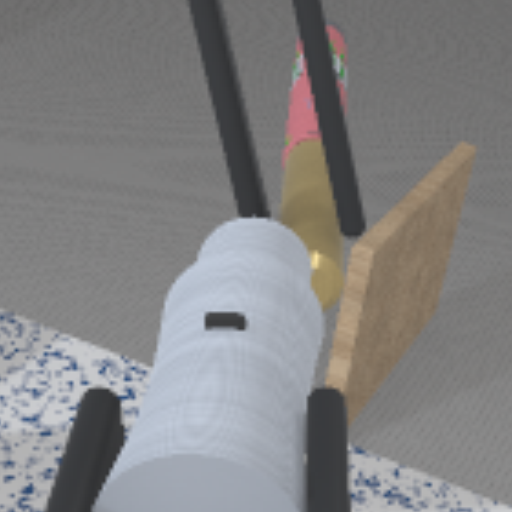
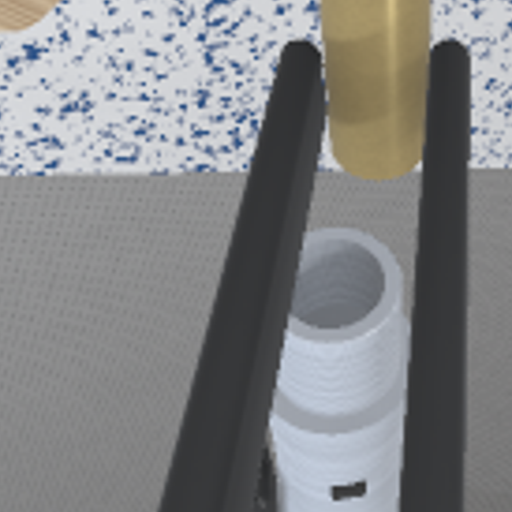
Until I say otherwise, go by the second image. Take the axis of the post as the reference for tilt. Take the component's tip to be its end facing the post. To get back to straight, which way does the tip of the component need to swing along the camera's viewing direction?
Toward the camera

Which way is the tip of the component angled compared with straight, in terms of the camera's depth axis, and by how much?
Away from the camera, 2°

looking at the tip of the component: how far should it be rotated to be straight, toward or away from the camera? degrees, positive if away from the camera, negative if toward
-2°

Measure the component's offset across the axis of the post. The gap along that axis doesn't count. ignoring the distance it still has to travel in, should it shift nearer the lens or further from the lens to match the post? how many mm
further from the lens, 10.6 mm

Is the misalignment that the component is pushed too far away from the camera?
No

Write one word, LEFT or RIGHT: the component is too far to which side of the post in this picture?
LEFT
